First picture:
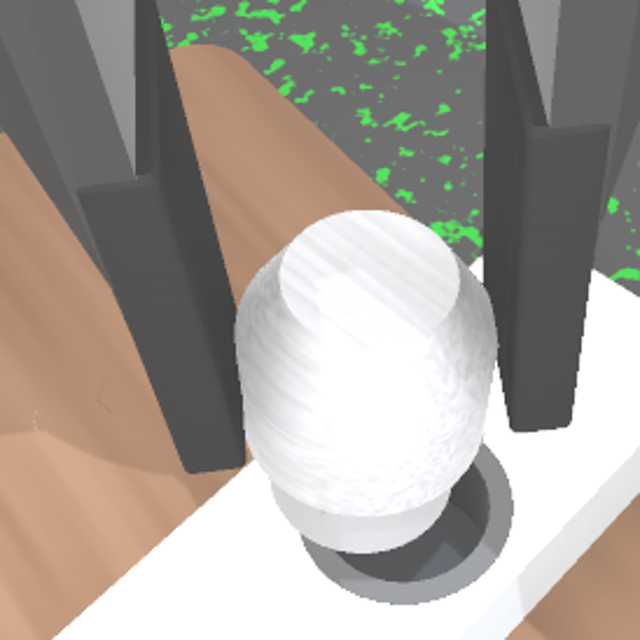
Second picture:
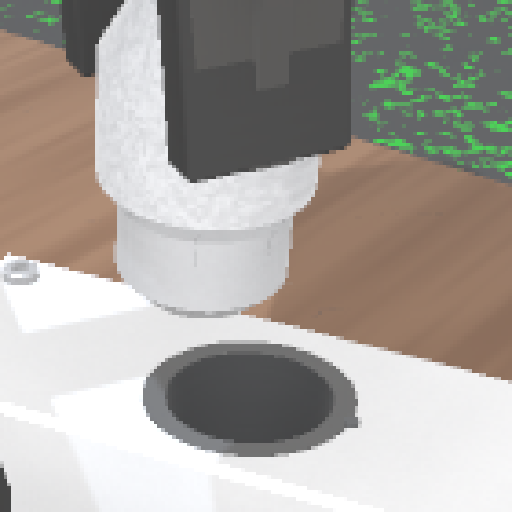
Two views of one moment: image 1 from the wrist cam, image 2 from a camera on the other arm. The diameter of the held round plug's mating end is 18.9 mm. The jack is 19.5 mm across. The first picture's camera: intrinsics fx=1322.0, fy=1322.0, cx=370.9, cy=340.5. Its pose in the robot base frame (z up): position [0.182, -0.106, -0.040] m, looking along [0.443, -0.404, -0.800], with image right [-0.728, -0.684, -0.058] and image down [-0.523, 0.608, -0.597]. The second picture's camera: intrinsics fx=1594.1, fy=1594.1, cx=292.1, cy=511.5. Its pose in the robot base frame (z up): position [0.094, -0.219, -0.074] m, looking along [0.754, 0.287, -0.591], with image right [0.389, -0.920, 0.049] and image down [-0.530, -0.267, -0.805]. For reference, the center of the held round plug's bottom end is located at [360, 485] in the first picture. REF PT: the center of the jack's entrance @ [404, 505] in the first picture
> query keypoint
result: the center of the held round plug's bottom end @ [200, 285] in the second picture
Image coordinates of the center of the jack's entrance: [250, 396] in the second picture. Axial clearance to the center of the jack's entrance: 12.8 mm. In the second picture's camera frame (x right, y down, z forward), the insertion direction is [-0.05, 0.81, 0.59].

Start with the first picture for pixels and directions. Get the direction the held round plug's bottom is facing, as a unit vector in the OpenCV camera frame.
[-0.03, 0.60, 0.80]
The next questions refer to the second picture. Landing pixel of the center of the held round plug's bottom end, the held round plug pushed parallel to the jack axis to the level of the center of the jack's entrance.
[199, 383]
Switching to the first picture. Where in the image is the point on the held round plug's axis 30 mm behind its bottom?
[368, 306]
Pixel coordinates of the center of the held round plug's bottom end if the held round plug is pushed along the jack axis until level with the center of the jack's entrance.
[367, 543]
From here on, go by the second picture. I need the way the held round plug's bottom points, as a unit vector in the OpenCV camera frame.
[-0.08, 0.75, 0.65]
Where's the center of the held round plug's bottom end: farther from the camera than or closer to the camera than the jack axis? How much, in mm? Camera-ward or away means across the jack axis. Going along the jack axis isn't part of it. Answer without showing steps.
Farther, 2 mm
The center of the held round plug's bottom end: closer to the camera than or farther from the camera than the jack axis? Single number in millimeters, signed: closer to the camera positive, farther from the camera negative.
-2
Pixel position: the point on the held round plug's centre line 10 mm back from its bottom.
[205, 206]
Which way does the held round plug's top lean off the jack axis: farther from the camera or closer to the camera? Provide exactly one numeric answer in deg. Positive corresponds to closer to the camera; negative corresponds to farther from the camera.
4.6
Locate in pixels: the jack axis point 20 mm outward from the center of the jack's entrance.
[256, 238]
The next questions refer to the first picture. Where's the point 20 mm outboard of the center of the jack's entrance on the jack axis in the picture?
[397, 407]
